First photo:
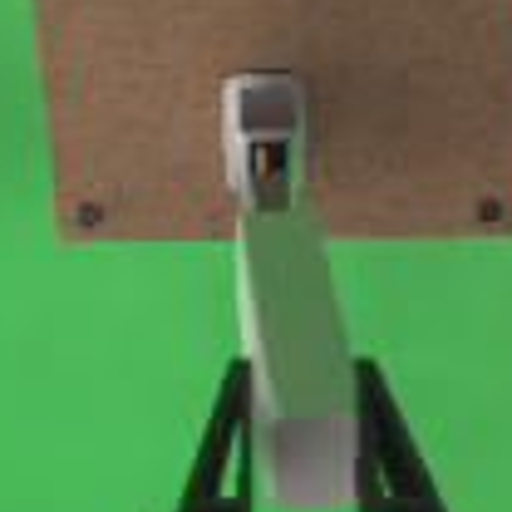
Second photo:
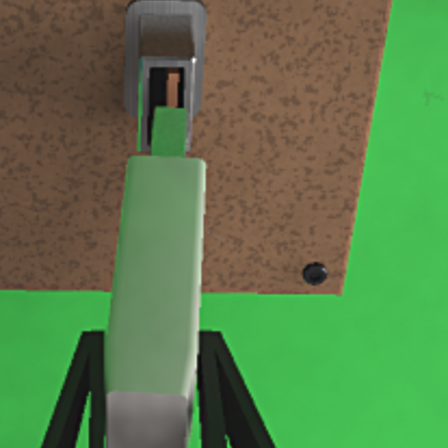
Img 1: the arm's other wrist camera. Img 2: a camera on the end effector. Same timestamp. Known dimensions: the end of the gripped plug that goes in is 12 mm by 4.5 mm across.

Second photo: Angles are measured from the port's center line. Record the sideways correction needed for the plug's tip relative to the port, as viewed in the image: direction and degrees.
Left, 4°
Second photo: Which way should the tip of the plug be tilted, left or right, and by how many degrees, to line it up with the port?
Left, 4 degrees
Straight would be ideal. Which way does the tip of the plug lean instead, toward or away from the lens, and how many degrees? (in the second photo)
Toward the lens, 3°
